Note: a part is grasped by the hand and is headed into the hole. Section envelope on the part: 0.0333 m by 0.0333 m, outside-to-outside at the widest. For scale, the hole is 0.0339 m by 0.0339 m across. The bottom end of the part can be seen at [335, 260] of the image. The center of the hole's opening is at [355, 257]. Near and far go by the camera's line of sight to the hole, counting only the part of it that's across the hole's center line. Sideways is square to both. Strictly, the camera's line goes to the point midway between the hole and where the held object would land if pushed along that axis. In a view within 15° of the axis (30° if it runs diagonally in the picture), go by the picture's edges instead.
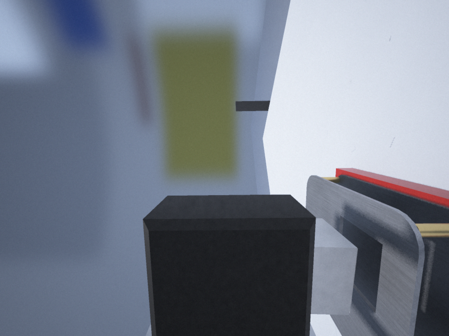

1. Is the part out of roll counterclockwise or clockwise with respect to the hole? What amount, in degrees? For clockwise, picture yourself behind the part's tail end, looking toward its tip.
0.0°
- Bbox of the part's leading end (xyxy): [320, 220, 357, 311]
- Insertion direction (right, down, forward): [1.00, -0.01, -0.01]
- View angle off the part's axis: 63.7°
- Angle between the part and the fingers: 90.0°
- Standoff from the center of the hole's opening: 10.3 mm
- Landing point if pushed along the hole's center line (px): [355, 260]
